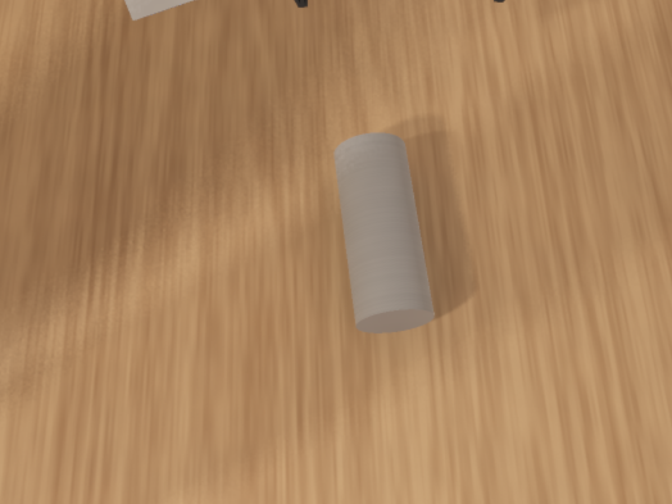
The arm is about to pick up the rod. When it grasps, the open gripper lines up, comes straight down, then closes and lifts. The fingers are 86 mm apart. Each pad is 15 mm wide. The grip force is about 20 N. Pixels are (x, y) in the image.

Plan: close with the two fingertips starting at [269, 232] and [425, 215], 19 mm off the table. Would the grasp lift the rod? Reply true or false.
true
